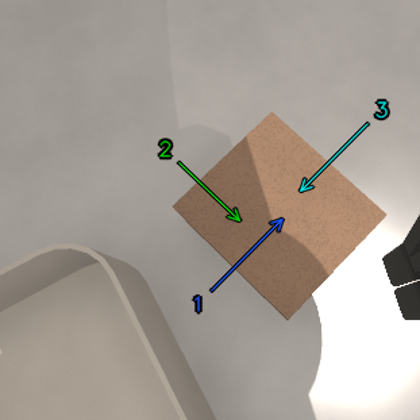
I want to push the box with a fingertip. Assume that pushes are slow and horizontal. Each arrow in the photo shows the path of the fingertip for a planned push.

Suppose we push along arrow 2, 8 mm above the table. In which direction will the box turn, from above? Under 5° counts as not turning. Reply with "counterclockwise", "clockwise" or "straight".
counterclockwise
